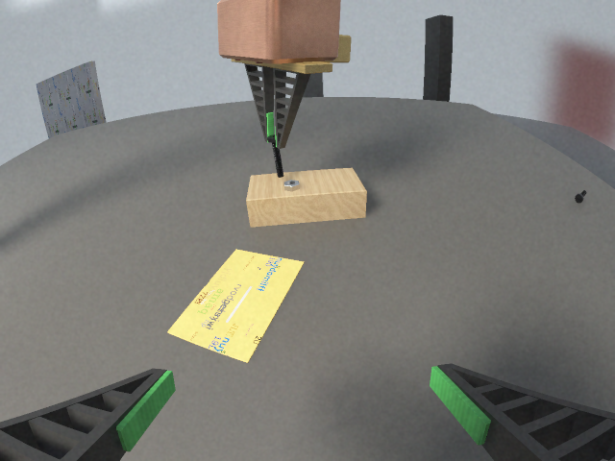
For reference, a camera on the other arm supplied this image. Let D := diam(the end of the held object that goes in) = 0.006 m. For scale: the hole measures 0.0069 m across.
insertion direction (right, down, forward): [0.04, 0.84, 0.54]
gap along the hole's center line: 0.0003 m
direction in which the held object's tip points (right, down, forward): [0.12, 0.84, 0.53]
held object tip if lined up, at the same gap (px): [291, 182]
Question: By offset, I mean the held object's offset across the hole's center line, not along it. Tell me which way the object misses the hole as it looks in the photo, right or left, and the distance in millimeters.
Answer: Left, 8.7 millimeters
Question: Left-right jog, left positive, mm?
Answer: -8.7 mm
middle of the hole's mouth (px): [291, 182]
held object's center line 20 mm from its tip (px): [277, 154]
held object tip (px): [280, 176]
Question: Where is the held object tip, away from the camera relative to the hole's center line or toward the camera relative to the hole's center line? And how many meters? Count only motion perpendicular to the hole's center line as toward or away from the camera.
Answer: 0.0153 m away
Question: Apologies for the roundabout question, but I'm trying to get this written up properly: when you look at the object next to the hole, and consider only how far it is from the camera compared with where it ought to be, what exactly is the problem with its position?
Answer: It's too far from the camera
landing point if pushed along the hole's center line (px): [280, 176]
